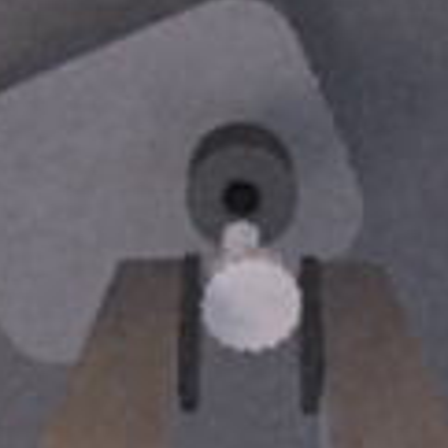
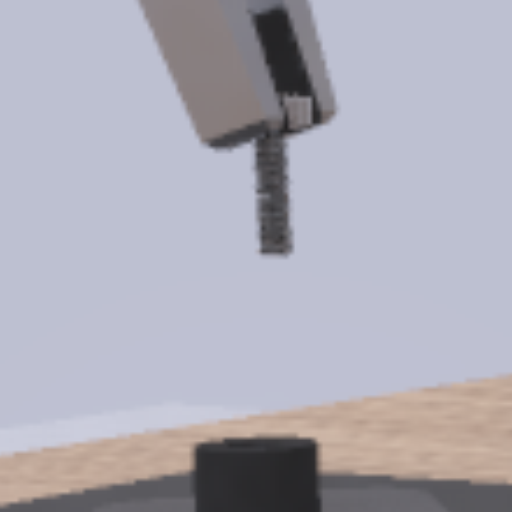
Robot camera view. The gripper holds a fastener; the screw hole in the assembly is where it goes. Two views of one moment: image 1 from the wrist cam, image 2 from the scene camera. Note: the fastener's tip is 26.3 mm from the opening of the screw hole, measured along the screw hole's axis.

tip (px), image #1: (240, 238)
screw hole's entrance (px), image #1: (241, 199)
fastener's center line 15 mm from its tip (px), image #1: (248, 284)
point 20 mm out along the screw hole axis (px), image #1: (243, 249)
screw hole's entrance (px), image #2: (254, 444)
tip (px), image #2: (276, 254)
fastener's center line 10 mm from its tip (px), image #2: (272, 181)
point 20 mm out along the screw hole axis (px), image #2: (248, 300)
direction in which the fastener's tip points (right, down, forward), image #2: [0.06, 0.97, 0.22]
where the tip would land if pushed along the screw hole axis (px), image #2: (284, 443)
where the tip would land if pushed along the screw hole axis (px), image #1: (238, 174)

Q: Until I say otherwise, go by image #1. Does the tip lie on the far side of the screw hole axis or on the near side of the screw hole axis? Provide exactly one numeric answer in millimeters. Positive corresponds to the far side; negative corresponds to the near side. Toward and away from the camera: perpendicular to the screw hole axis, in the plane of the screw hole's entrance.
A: -4.2

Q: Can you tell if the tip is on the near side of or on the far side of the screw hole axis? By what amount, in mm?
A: 4.2 mm to the near side

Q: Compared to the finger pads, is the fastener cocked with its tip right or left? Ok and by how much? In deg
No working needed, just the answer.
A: 4° left
